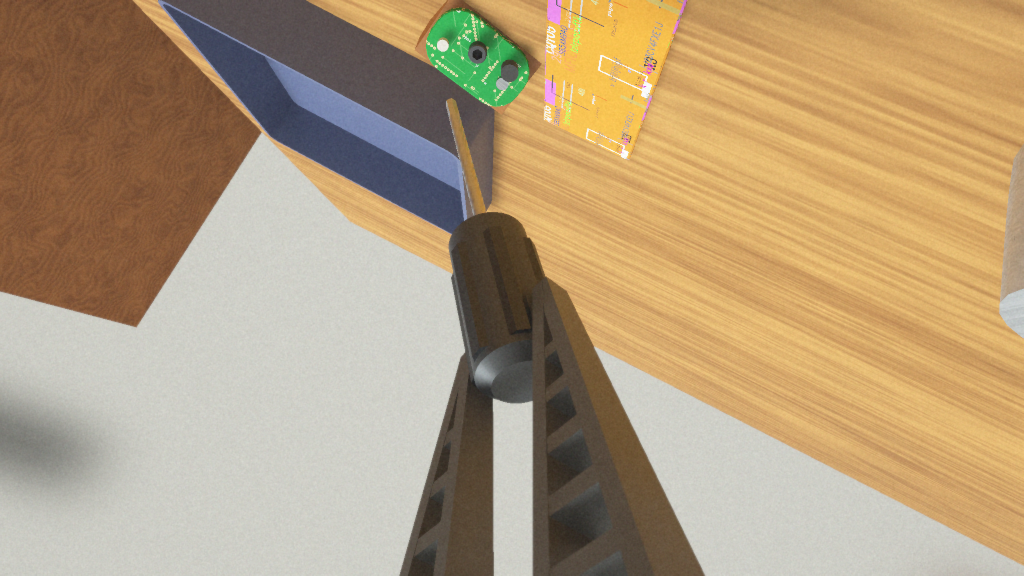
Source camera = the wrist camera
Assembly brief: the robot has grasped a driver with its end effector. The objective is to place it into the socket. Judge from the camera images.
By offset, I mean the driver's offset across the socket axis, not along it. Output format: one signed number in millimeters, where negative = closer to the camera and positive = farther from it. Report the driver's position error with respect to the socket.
6
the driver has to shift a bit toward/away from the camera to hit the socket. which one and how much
toward, 6 mm
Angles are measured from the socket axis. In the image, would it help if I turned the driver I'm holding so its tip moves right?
Yes
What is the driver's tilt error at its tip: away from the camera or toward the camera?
The tip is off by 7° toward the camera.
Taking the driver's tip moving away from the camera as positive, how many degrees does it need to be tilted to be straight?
7°
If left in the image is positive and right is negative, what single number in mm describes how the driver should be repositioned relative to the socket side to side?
-7 mm
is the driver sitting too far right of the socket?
no
